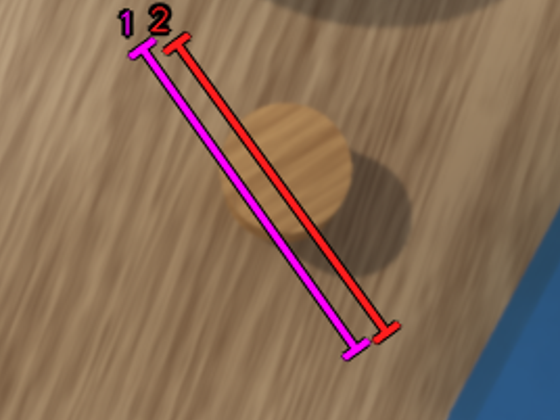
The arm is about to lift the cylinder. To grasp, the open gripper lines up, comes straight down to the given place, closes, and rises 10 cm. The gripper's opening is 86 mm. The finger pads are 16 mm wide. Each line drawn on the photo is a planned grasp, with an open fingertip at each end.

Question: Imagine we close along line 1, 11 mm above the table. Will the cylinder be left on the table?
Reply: No
